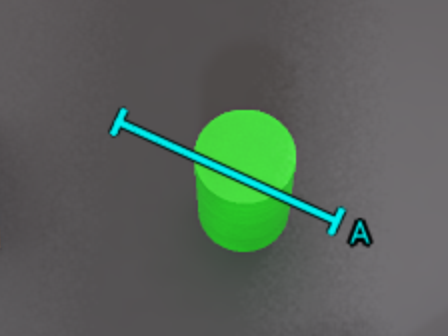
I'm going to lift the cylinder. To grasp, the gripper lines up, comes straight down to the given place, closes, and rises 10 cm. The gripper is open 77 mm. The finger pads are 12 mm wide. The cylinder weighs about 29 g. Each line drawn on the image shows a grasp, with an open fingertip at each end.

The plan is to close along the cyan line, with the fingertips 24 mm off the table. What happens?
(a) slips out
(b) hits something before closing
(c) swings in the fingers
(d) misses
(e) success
e
